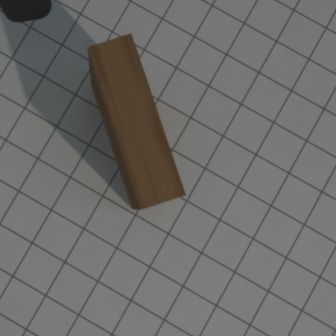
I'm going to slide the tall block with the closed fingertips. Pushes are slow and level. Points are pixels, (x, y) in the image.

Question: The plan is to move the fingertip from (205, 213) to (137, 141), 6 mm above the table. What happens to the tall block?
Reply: It slides, and turns clockwise by about 20° (seen from above).
